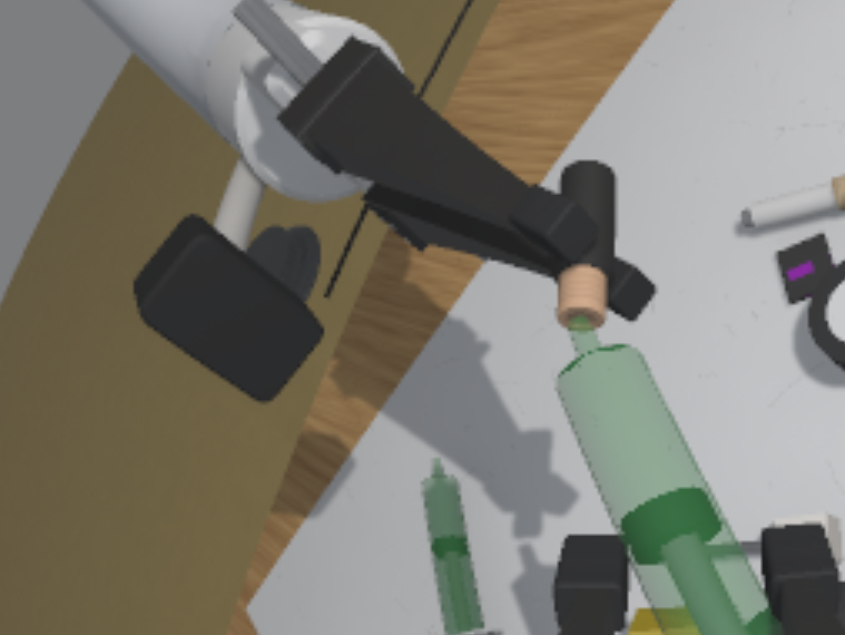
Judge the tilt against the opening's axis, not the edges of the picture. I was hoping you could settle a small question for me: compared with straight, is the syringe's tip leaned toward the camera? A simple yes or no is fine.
No

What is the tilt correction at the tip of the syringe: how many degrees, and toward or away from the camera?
3° toward the camera

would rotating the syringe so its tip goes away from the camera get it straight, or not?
no

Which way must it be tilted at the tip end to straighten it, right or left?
right

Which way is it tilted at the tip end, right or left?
left

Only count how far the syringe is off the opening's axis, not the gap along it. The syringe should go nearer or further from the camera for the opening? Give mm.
Further, 3.0 mm.

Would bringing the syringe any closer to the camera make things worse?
Yes
